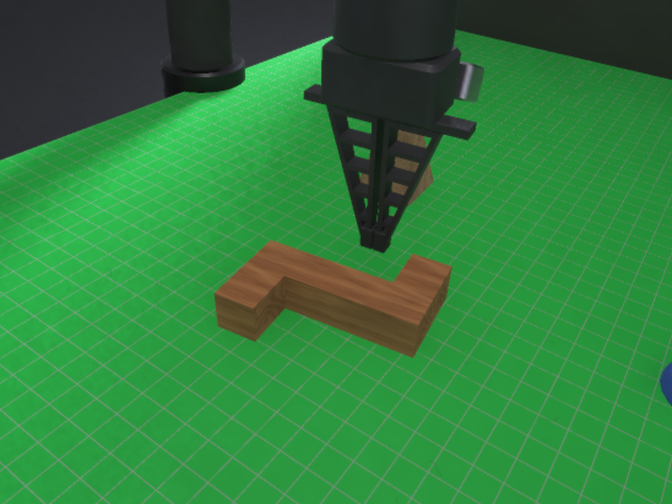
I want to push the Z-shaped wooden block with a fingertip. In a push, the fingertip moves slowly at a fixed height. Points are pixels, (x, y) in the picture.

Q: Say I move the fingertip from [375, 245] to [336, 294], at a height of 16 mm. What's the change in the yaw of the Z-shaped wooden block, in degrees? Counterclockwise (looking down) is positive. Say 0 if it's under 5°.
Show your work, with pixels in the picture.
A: In the picture, it goes mostly down.
The center of mass is at [337, 295]. Projected to the push's height, it's at [338, 291].
The push's line passes through the center of mass.
Pushing down, through the center of mass, slides it with almost no turn.
Answer: 0
